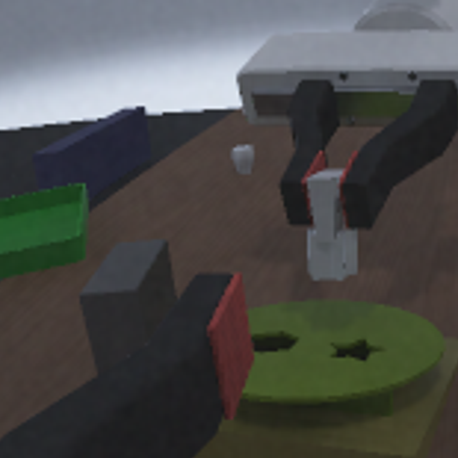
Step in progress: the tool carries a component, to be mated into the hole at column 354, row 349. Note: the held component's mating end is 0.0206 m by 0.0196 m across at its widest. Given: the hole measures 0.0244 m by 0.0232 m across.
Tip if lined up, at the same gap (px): (353, 287)
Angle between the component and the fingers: 62°
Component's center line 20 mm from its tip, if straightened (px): (330, 227)

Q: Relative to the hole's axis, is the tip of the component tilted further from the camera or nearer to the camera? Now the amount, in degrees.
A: Nearer, 3°
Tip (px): (331, 275)

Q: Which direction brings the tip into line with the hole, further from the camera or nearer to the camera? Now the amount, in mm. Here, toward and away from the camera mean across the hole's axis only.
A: Hard to tell from this view: somewhere between 26.0 mm nearer and 12.0 mm nearer. I'd look again from closer, or from another side.
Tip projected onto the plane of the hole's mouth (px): (333, 335)
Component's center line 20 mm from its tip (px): (330, 226)

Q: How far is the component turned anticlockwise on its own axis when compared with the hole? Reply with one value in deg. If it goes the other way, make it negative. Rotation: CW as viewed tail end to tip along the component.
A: 9
